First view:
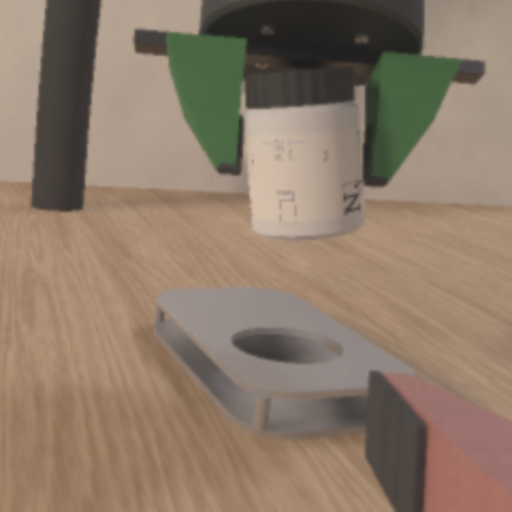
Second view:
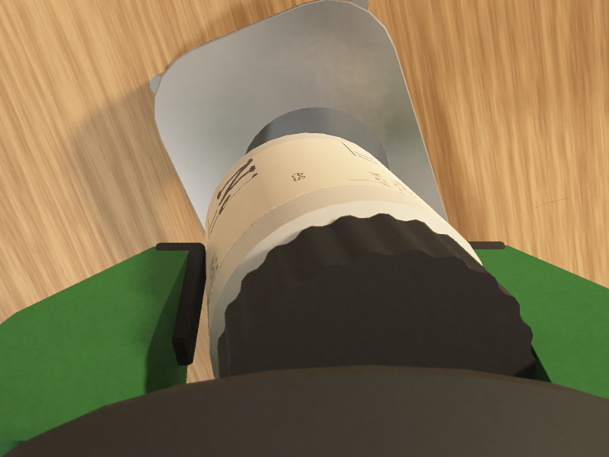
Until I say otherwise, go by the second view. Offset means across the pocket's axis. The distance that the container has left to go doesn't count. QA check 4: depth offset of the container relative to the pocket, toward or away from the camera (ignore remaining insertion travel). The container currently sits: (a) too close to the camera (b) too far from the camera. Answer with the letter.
a
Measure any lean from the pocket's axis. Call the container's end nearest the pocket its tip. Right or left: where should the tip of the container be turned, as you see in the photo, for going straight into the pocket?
right
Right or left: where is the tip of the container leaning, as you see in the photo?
left
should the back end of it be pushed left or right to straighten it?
left
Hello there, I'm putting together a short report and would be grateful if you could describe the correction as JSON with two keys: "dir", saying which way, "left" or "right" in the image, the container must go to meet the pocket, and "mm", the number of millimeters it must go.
{"dir": "right", "mm": 3.2}
